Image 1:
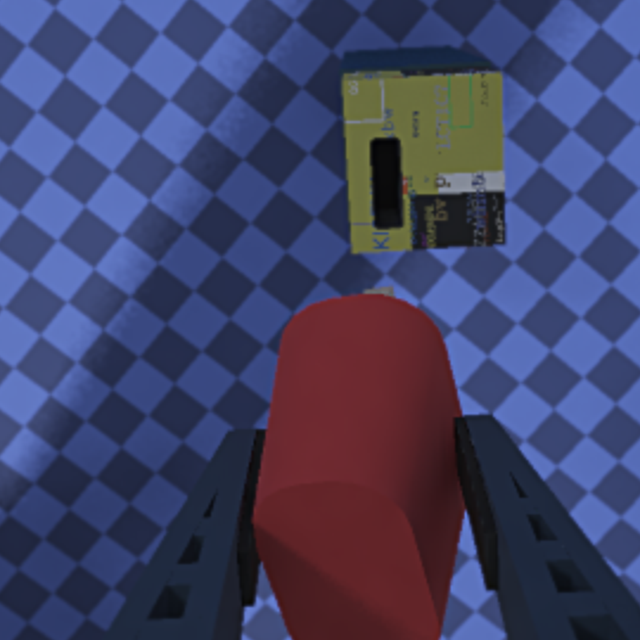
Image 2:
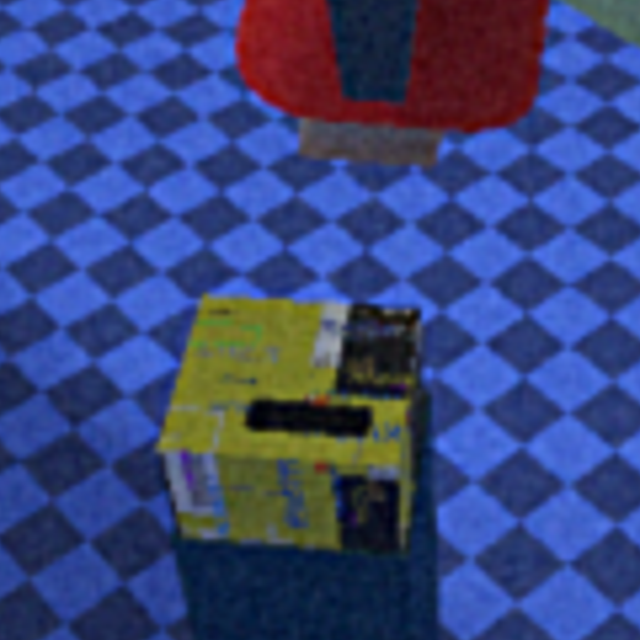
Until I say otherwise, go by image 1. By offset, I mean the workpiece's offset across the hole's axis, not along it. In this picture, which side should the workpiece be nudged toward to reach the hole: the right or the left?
It should be nudged toward the right.

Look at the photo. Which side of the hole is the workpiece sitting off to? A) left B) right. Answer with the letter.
A

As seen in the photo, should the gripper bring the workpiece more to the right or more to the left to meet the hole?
It should bring it more to the right.

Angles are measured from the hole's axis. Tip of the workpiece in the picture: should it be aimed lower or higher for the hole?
lower

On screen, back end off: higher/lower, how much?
Lower, 13.4°

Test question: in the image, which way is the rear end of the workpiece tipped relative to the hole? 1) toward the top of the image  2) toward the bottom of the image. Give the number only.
2

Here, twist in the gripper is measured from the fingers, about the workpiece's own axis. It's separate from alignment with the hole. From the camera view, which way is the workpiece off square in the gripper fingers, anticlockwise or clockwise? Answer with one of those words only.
anticlockwise

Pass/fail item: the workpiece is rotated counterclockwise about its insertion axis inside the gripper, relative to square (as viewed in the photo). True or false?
True

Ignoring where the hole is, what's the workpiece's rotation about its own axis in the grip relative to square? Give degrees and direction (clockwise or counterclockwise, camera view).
11.1° counterclockwise

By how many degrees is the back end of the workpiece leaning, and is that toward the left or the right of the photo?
7.9°, toward the left.

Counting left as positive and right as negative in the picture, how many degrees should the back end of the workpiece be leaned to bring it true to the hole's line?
-7.9°

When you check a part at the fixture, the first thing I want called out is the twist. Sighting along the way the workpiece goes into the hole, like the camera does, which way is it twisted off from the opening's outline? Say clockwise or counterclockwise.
counterclockwise

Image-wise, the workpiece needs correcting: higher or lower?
Higher
